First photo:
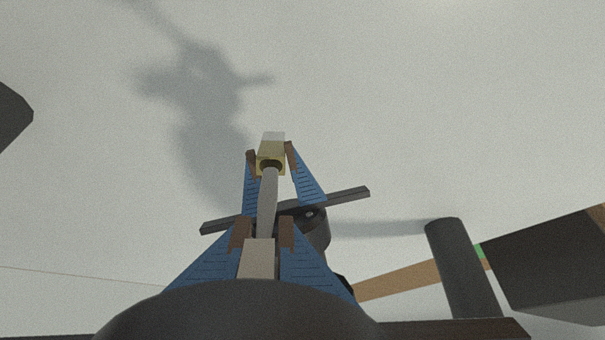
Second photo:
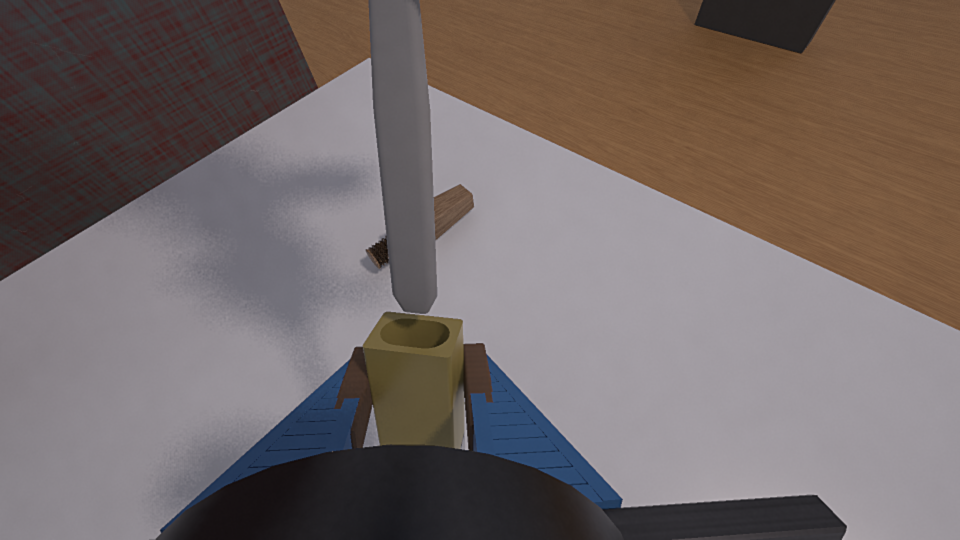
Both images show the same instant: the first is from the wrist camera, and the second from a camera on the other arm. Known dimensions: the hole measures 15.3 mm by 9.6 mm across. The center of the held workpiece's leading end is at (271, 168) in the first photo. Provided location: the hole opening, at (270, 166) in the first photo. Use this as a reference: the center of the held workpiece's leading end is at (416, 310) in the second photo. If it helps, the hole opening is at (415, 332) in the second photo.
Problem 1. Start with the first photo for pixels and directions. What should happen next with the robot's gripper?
It's lined up and straight, so guide it straight in.
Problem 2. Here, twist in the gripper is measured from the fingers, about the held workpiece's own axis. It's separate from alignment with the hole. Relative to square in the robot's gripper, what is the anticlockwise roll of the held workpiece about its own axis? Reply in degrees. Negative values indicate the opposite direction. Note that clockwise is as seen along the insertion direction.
0
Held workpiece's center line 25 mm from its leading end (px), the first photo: (269, 186)
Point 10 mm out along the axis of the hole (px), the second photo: (411, 293)
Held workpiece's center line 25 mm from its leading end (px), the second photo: (407, 196)
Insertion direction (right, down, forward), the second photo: [-0.01, 0.88, 0.48]
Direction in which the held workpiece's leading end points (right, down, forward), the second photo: [-0.02, 0.88, 0.48]
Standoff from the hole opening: 6 mm
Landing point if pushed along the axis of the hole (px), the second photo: (417, 331)
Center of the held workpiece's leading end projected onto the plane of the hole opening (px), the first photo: (271, 165)
